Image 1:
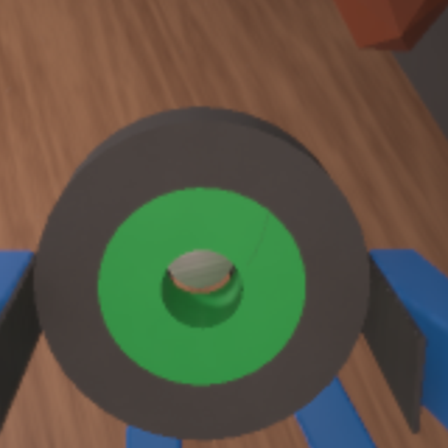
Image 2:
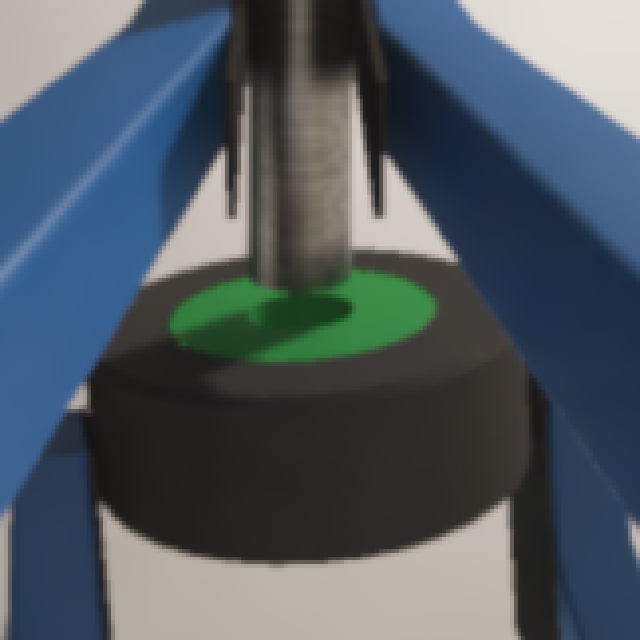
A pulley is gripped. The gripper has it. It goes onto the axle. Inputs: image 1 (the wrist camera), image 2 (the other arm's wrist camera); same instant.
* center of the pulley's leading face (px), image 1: x=200, y=258
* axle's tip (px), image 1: x=200, y=254
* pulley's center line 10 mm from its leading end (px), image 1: x=201, y=280
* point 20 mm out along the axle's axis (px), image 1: x=212, y=288
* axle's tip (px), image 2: x=299, y=273
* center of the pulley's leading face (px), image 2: x=301, y=311
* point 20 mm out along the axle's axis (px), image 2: x=298, y=470
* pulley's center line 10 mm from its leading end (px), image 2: x=308, y=412
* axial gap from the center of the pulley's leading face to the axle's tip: 4 mm
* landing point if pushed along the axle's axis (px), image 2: x=301, y=272
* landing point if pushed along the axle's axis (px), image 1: x=198, y=252
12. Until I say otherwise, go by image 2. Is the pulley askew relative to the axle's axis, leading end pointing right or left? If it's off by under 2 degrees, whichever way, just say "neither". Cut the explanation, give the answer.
left
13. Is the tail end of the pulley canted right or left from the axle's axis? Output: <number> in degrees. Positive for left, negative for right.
-4
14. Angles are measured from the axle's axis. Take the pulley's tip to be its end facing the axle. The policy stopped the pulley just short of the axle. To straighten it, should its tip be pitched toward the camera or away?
Its tip should be pitched toward the camera.
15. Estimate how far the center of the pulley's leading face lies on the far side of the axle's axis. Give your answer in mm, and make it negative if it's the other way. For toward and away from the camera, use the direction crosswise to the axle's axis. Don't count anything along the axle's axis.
0
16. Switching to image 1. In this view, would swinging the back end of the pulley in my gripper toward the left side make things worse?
Yes
